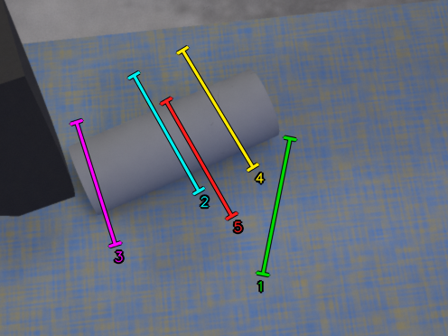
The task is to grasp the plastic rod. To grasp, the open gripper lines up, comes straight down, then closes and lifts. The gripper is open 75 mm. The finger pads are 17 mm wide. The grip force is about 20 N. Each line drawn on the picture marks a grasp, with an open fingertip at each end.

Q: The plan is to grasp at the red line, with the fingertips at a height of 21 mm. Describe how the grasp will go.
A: It's held firmly, and lifts cleanly.
